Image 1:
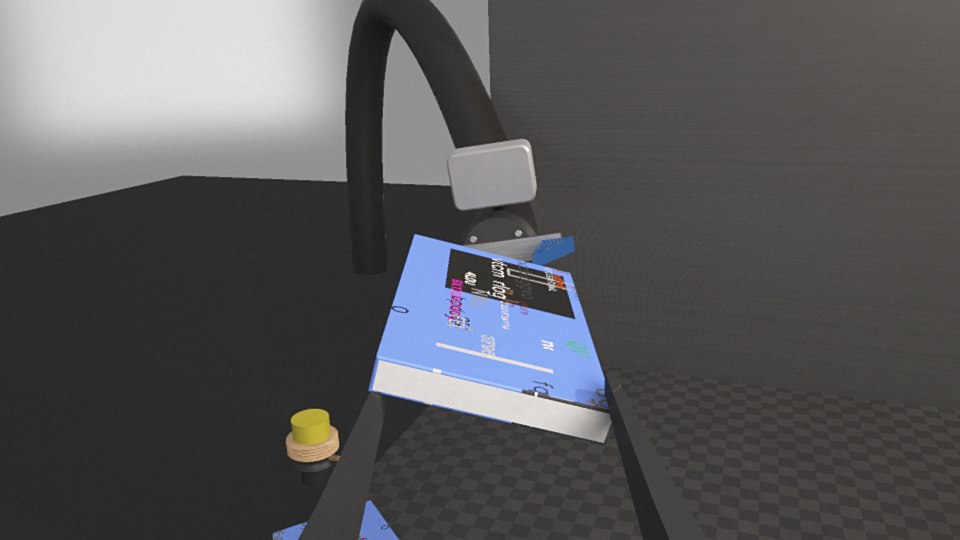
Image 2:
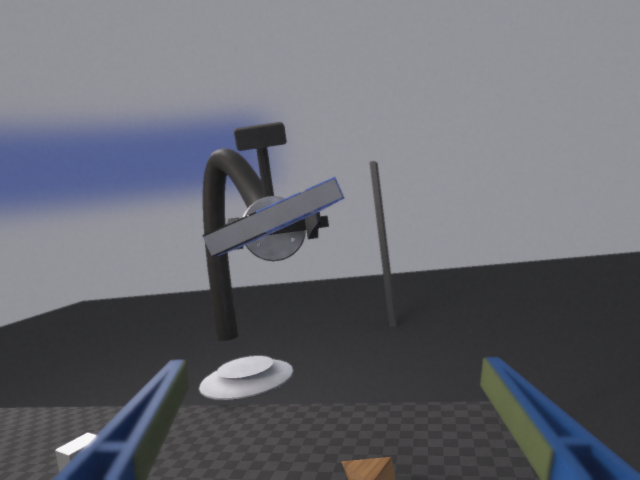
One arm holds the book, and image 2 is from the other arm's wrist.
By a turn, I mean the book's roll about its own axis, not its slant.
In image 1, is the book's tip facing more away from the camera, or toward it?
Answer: away

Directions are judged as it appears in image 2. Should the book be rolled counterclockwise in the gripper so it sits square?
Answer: no

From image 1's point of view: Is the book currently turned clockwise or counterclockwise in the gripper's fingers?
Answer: clockwise

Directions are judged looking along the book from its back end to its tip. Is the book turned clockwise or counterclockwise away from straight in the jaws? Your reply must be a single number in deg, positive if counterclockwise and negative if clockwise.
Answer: -16

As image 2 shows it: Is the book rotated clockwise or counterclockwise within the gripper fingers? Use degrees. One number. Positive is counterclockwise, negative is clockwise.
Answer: 16
